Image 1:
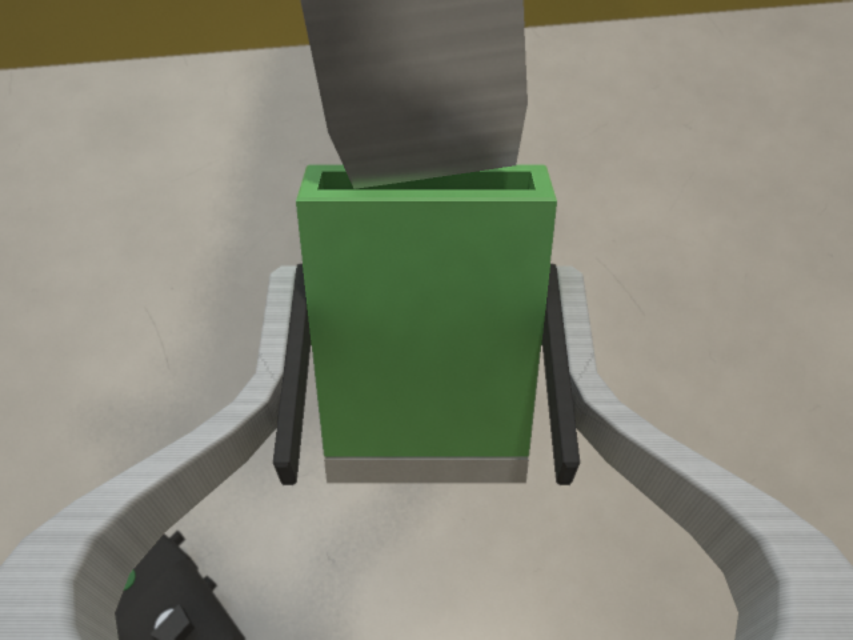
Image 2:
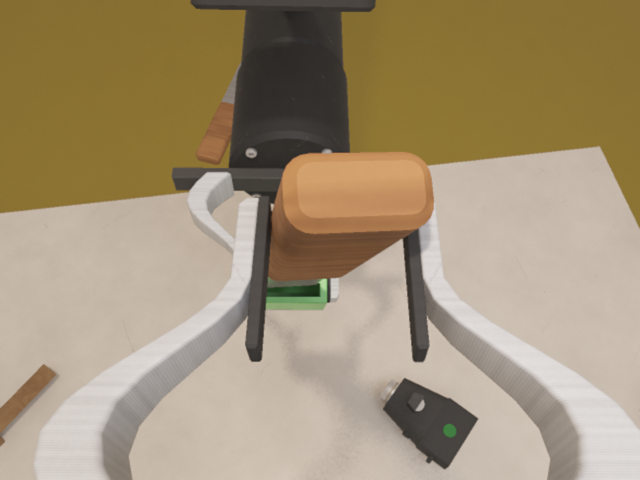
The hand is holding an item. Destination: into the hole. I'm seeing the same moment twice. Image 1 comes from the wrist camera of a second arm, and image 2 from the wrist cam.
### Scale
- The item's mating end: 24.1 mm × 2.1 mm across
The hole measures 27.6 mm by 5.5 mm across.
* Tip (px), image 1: (434, 175)
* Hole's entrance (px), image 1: (426, 180)
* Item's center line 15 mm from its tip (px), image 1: (419, 56)
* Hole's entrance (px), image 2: (285, 289)
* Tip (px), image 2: (282, 285)
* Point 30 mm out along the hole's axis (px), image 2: (282, 281)
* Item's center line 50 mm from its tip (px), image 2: (296, 268)
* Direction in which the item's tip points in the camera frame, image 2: [-0.15, 0.18, 0.97]
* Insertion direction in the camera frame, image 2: [-0.03, 0.18, 0.98]
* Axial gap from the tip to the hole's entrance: 1.4 mm
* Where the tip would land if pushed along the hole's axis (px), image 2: (283, 285)
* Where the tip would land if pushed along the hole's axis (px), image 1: (434, 185)
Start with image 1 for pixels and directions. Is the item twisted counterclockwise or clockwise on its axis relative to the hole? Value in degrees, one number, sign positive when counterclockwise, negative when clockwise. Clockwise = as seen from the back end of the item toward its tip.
+4
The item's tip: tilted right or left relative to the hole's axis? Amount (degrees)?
Right, 7°
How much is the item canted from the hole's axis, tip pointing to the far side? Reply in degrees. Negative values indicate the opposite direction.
0
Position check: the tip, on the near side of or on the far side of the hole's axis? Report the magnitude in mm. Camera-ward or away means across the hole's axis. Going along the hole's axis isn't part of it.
Near side, 1.6 mm
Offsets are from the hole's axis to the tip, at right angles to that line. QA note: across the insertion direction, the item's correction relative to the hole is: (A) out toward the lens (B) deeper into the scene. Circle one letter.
B
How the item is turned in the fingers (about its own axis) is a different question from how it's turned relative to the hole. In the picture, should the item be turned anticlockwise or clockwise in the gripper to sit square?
clockwise
